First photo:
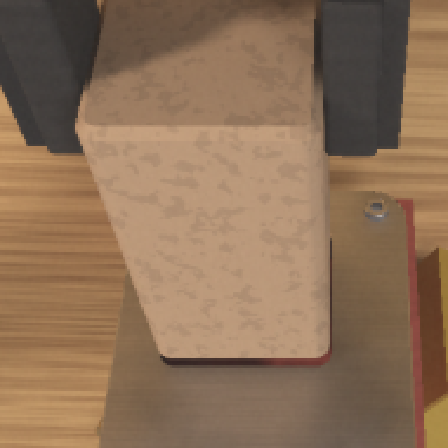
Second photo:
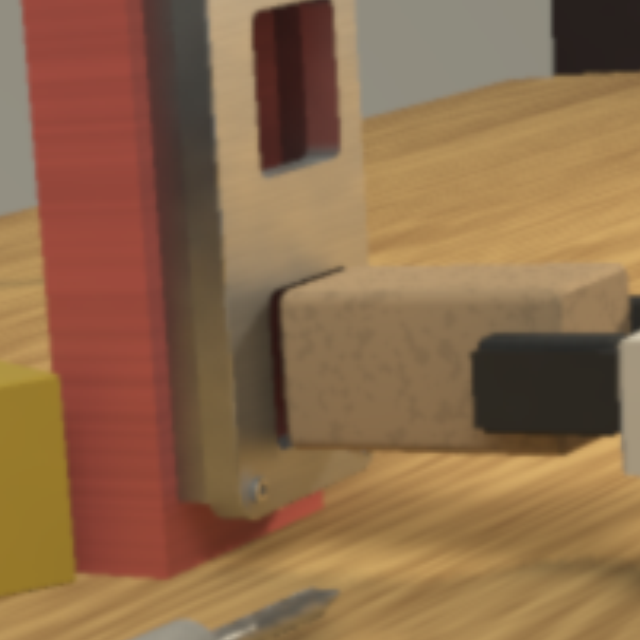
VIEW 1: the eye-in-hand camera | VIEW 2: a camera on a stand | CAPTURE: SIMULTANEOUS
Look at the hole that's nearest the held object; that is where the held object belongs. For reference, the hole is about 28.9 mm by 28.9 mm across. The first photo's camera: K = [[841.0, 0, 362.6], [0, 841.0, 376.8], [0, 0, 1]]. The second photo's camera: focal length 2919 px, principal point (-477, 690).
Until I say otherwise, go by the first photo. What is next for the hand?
It's lined up and straight, so push it straight in.
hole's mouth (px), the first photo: (250, 295)
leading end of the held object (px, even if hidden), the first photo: (248, 291)
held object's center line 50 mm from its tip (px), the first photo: (206, 54)
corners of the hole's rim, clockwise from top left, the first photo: (175, 230), (332, 231), (331, 366), (158, 366)
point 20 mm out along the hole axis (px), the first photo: (237, 221)
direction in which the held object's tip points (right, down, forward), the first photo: [-0.02, 0.49, 0.87]
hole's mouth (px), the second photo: (313, 357)
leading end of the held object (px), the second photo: (320, 357)
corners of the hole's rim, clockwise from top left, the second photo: (267, 292), (348, 263), (356, 419), (277, 453)
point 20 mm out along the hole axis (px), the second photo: (417, 358)
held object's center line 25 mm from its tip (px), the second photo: (451, 357)
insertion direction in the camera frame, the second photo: [-0.72, -0.09, 0.69]
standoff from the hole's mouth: 1 mm
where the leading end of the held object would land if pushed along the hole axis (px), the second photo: (313, 357)
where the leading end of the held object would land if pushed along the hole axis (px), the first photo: (249, 295)
